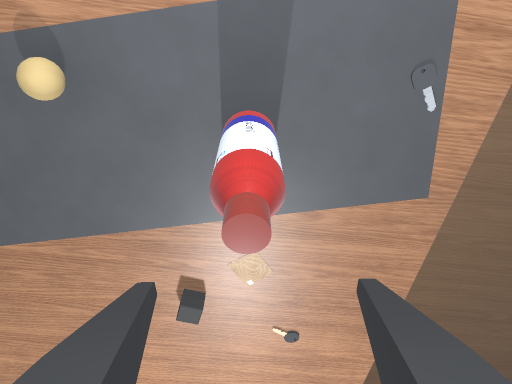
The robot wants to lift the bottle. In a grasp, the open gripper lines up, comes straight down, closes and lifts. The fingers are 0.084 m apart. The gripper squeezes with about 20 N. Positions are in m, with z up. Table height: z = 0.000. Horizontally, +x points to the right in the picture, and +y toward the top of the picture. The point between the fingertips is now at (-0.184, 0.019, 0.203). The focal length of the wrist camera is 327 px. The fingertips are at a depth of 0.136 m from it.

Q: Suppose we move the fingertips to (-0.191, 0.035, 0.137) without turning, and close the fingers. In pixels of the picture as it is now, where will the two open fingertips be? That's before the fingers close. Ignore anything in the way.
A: (168, 178) and (316, 176)

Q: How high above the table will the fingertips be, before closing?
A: 0.137 m

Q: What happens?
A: The fingers miss it, and close on air.

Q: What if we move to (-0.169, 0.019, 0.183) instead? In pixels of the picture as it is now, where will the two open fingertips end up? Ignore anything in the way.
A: (199, 255) and (378, 252)

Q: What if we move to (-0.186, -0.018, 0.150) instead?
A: (183, 266) and (320, 263)

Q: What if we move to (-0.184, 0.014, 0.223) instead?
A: (144, 335) and (369, 332)

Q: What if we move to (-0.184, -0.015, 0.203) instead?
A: (166, 340) and (346, 337)

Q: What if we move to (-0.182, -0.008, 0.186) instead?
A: (176, 299) and (343, 297)

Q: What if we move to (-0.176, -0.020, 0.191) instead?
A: (188, 323) and (353, 320)

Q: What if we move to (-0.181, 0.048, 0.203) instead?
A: (150, 230) and (376, 227)

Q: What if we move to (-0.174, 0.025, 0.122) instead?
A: (204, 181) and (338, 179)
